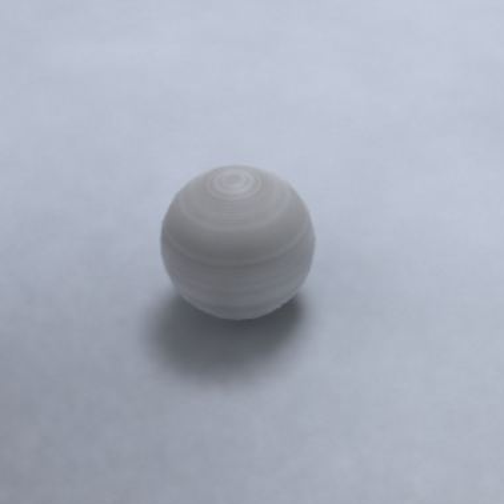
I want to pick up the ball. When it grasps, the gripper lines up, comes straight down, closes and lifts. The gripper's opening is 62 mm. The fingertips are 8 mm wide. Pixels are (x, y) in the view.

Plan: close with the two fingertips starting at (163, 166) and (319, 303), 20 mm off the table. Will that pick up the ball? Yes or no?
Yes
